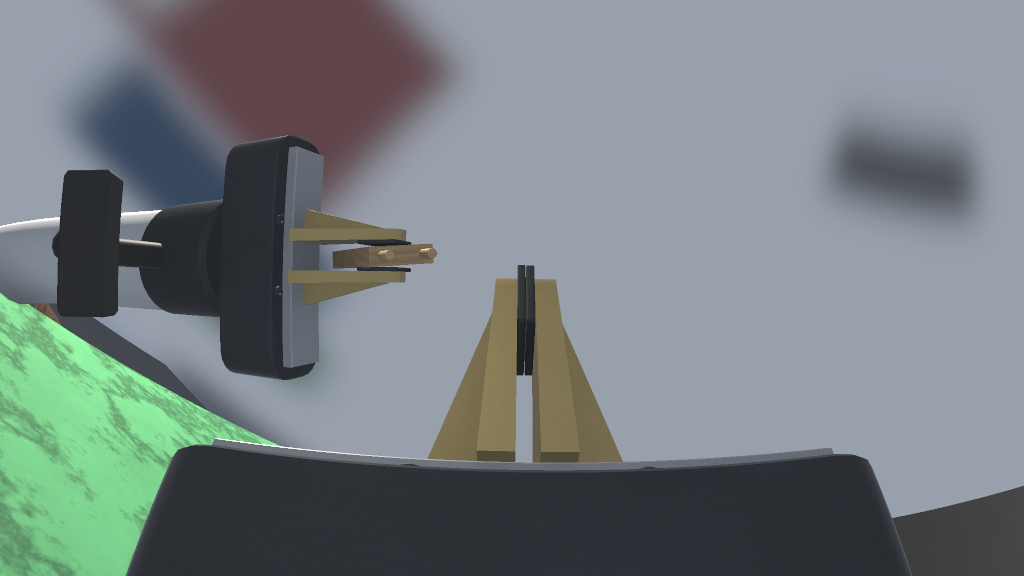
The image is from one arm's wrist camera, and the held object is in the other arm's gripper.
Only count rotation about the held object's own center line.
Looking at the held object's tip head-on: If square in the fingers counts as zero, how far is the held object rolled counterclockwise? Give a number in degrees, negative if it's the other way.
5

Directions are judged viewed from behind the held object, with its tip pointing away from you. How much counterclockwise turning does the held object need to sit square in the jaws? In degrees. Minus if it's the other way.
5
